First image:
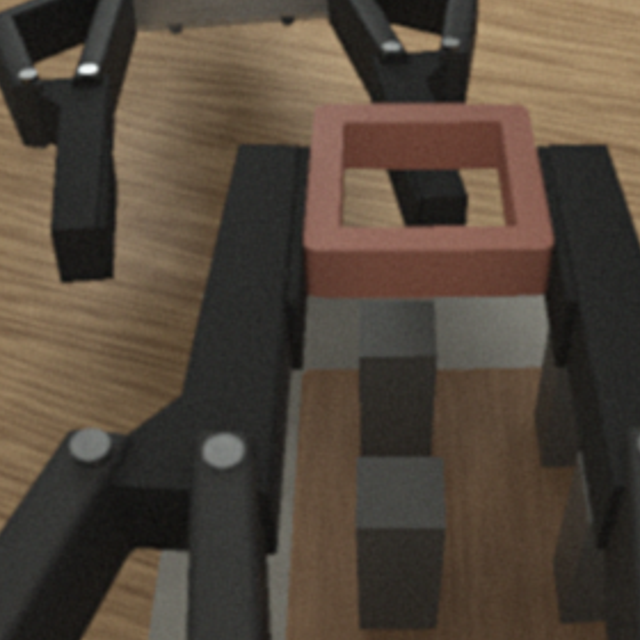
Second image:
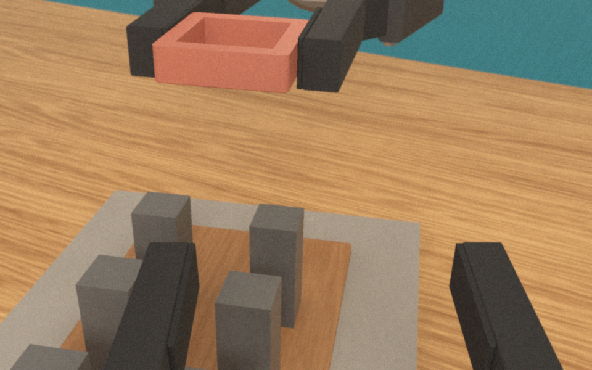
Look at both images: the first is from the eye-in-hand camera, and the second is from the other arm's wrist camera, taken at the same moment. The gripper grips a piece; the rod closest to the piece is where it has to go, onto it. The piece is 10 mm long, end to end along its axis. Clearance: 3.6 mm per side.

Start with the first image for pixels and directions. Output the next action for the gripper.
It's lined up and straight, so guide it straight on.

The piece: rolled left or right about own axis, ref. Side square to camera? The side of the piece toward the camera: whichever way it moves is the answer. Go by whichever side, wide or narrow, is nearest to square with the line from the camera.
right
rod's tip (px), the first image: [400, 491]
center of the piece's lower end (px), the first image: [423, 219]
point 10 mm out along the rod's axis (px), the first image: [401, 463]
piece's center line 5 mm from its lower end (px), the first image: [424, 194]
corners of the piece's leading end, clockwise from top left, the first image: [316, 151], [522, 150], [548, 297], [306, 299]
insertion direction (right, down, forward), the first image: [0.00, 0.84, 0.54]
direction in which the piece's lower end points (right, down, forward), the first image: [0.00, 0.84, 0.54]
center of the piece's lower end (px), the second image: [237, 66]
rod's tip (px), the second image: [249, 289]
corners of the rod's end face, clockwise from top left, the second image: [229, 270], [281, 276], [270, 310], [214, 302]
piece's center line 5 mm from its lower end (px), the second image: [236, 48]
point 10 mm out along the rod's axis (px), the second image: [248, 263]
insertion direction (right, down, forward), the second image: [-0.02, 0.88, 0.47]
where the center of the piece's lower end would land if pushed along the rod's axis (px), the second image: [241, 288]
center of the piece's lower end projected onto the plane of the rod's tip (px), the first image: [412, 491]

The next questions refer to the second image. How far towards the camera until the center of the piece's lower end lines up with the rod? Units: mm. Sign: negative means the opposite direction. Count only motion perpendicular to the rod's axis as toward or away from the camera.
+0.4
